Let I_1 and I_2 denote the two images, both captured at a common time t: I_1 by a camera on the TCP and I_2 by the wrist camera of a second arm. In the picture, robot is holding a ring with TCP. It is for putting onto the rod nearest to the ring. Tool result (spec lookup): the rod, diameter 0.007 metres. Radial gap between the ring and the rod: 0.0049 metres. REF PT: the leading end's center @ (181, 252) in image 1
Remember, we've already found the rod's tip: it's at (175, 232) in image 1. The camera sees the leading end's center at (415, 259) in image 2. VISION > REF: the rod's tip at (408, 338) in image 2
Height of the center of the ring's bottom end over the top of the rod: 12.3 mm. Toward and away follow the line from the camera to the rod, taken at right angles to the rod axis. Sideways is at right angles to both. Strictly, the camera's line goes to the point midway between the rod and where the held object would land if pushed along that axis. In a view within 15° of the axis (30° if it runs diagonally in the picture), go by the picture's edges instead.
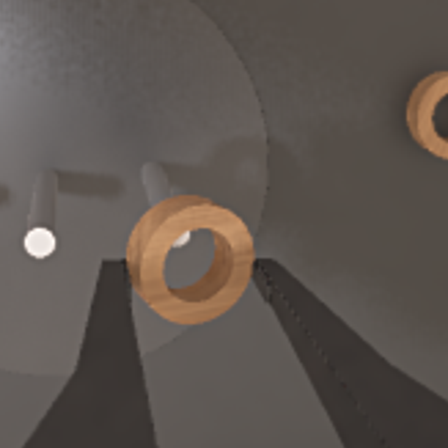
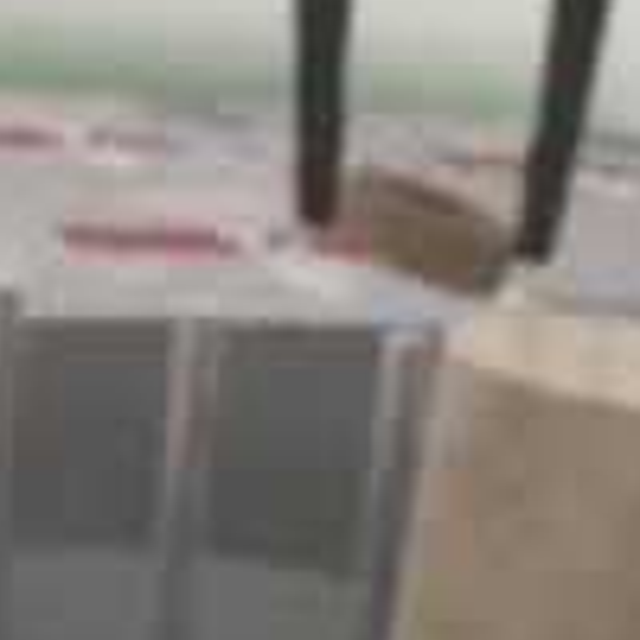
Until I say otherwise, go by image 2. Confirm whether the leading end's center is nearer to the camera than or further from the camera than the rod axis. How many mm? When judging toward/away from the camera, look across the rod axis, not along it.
nearer, 1.0 mm
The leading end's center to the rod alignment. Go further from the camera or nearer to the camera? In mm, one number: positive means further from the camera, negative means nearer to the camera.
1.0
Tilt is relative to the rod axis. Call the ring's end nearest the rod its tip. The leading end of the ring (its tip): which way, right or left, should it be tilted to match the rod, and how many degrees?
Right, 16°
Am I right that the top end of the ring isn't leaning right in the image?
No
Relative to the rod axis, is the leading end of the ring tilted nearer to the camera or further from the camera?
further
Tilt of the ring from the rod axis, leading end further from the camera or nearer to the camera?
further
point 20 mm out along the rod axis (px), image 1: (186, 259)
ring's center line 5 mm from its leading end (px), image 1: (190, 259)
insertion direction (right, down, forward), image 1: [0.00, -0.28, 0.96]
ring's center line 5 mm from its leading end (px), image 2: (428, 229)
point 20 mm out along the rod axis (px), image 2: (423, 208)
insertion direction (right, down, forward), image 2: [-0.07, 0.93, 0.37]
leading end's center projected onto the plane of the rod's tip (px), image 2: (406, 339)
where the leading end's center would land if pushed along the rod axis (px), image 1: (175, 236)
